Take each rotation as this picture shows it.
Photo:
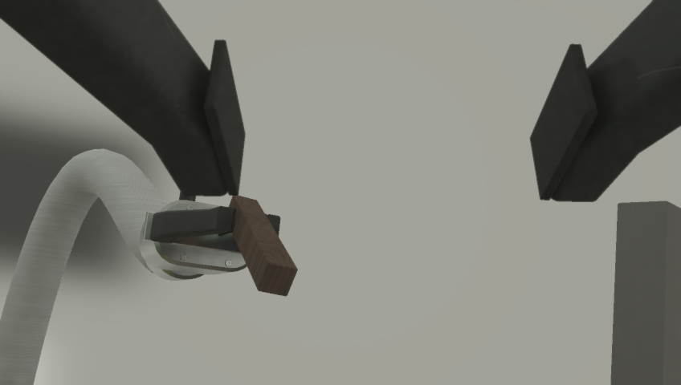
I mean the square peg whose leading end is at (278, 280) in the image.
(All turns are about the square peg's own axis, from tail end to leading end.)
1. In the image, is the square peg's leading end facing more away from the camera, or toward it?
toward
